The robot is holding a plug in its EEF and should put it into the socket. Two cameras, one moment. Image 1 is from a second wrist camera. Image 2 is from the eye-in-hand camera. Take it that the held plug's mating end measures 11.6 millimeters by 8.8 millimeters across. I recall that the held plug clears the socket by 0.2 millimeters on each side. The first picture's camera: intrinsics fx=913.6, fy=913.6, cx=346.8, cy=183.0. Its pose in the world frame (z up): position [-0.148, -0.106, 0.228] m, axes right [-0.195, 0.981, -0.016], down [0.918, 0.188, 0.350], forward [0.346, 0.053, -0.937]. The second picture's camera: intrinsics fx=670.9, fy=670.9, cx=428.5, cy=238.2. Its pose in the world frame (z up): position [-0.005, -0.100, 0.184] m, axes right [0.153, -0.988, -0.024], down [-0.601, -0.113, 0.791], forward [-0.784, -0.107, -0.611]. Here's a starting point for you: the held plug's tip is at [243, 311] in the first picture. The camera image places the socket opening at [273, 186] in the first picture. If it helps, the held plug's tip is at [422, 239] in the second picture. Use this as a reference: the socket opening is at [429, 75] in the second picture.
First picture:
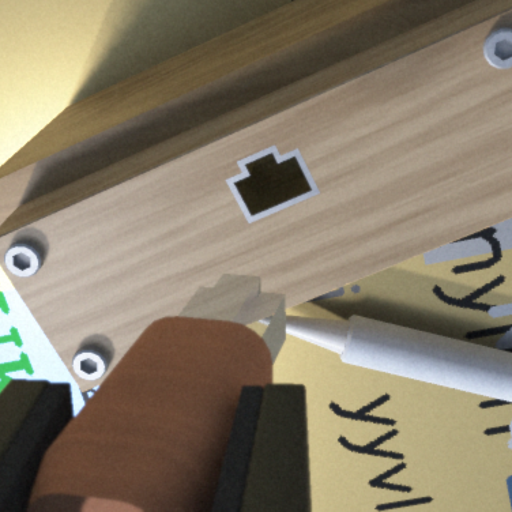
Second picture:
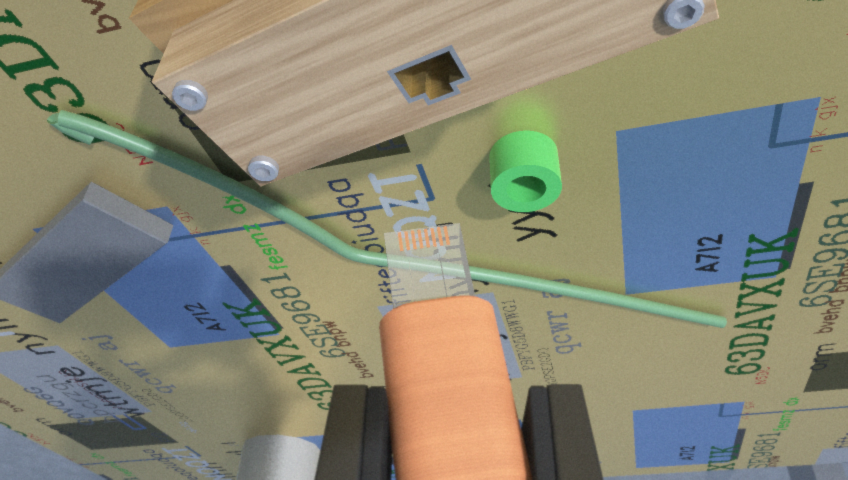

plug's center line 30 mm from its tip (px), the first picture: [160, 445]
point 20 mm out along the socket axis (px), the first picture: [261, 232]
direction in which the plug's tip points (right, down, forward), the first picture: [0.18, -0.33, 0.93]
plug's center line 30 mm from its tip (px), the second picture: [453, 423]
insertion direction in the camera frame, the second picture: [0.02, -0.79, 0.61]
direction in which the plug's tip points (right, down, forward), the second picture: [-0.14, -0.79, 0.60]
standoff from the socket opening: 42 mm
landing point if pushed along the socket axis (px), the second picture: [429, 67]
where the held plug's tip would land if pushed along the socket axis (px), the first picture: [273, 196]
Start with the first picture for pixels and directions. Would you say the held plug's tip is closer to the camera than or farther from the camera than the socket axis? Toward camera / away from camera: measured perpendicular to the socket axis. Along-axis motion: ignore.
farther
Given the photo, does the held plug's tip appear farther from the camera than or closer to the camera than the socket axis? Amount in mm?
farther, 2 mm
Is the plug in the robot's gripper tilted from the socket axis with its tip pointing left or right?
right
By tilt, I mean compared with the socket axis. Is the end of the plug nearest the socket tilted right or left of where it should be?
right
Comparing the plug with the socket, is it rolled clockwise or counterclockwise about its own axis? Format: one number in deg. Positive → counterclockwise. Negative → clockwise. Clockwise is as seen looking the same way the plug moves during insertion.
-25
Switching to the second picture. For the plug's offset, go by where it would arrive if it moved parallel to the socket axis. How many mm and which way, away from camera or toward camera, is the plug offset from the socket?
2 mm toward the camera.
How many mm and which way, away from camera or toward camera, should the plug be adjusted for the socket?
2 mm away from the camera.
